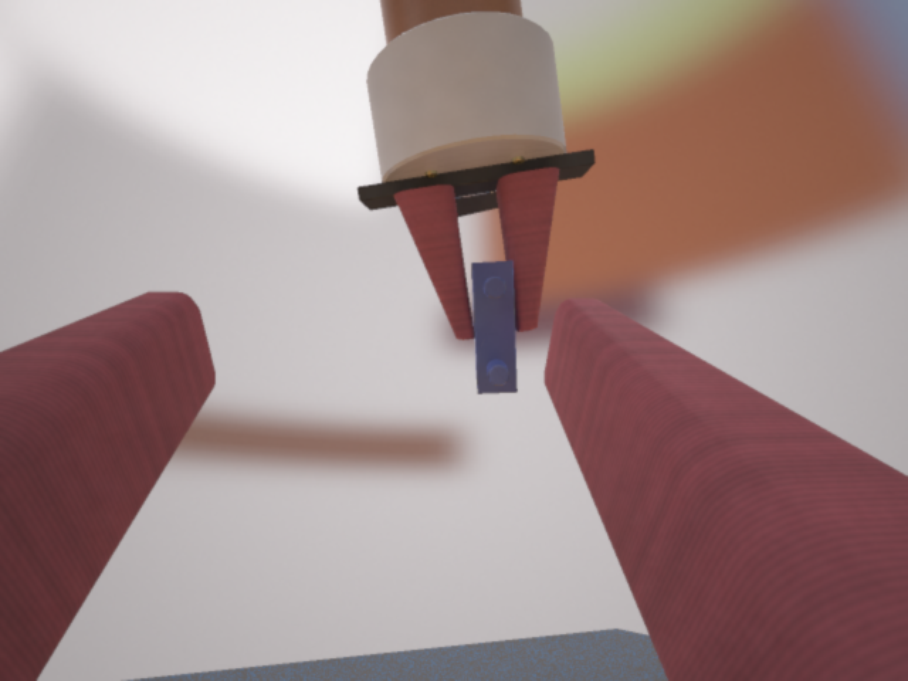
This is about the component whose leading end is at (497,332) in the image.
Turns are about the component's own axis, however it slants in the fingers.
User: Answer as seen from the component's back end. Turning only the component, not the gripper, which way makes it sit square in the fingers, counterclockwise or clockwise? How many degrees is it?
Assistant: 5° clockwise
